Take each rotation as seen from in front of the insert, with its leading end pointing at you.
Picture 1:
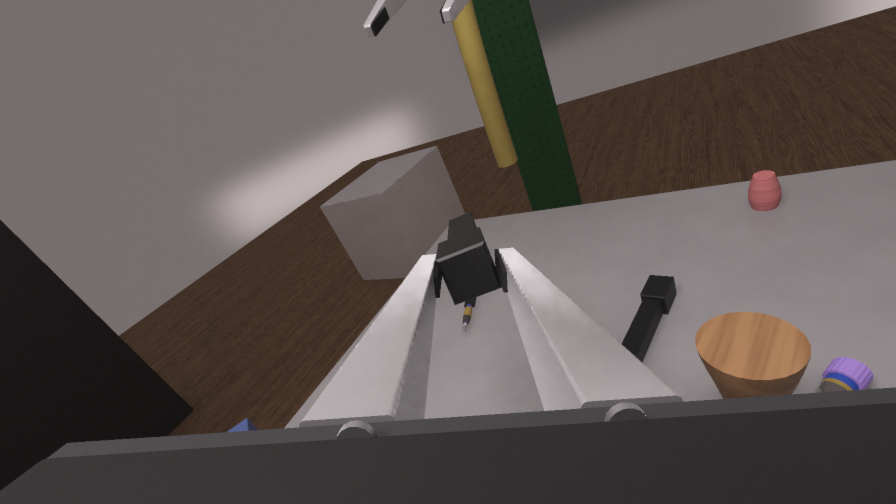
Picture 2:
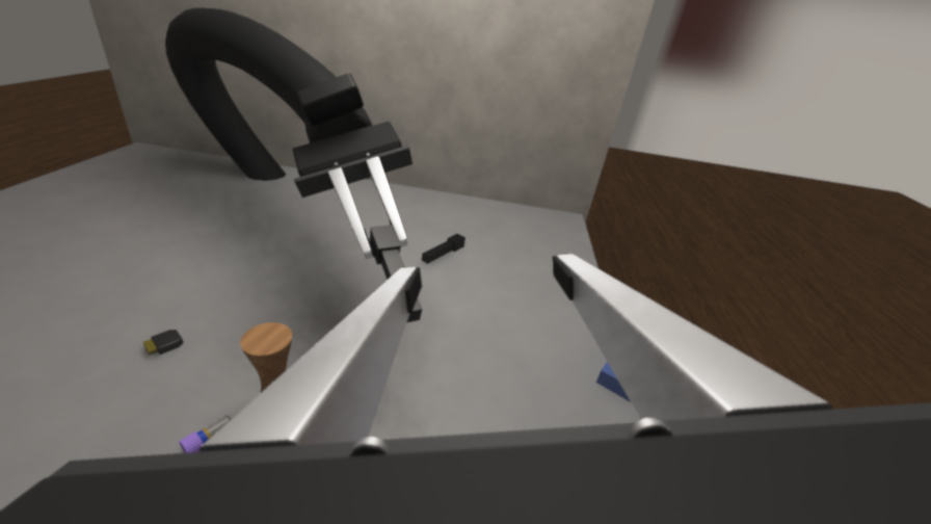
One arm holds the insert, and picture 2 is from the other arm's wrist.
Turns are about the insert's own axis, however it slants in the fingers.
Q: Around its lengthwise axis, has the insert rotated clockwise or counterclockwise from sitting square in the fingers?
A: clockwise
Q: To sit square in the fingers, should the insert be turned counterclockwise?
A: yes
